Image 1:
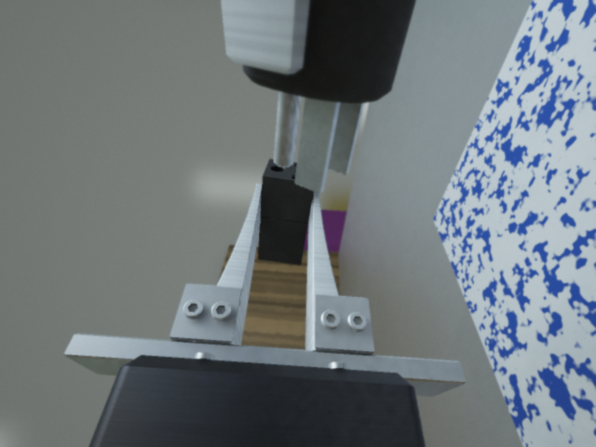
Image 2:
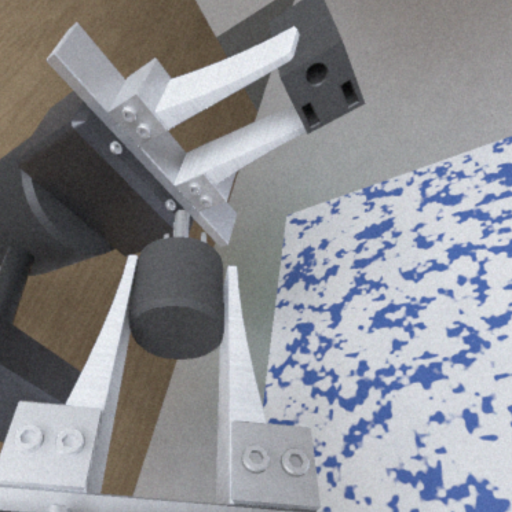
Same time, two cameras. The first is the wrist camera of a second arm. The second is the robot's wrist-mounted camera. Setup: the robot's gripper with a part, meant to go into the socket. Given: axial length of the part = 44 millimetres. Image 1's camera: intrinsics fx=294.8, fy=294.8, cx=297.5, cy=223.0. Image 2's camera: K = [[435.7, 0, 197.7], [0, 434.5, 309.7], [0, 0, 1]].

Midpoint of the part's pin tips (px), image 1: x=303, y=171
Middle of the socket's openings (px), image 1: x=290, y=170
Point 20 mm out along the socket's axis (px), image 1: x=296, y=123
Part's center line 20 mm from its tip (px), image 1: x=316, y=78
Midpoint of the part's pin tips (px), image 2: x=184, y=228
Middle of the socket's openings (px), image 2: x=323, y=91
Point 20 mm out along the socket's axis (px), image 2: x=334, y=125
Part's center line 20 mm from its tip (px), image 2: x=181, y=271
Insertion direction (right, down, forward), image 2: [0.02, -0.79, 0.62]
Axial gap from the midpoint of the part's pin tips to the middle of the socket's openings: 24.5 mm
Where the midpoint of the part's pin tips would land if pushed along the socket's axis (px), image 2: x=187, y=184
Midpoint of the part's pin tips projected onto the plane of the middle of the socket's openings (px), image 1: x=292, y=252
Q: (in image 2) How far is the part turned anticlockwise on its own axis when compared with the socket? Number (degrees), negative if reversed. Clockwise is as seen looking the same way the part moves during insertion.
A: -28
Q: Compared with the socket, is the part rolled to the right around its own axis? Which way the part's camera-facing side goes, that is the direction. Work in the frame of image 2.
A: Yes
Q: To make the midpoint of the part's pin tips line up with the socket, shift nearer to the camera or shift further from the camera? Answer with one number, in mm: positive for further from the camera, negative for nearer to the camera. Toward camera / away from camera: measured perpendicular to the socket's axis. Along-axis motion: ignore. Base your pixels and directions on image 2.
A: -27.2
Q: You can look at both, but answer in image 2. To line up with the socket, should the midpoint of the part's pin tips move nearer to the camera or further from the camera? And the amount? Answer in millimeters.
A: Nearer, 27.2 mm
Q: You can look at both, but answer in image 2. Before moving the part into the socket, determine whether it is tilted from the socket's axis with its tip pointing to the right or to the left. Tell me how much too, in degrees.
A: 0 degrees
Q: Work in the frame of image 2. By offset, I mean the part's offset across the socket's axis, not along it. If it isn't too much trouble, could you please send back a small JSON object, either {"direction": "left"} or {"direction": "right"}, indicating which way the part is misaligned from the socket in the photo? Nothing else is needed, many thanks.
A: {"direction": "left"}
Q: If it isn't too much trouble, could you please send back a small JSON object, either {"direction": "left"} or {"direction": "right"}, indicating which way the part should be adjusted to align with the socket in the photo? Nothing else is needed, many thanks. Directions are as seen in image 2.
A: {"direction": "right"}
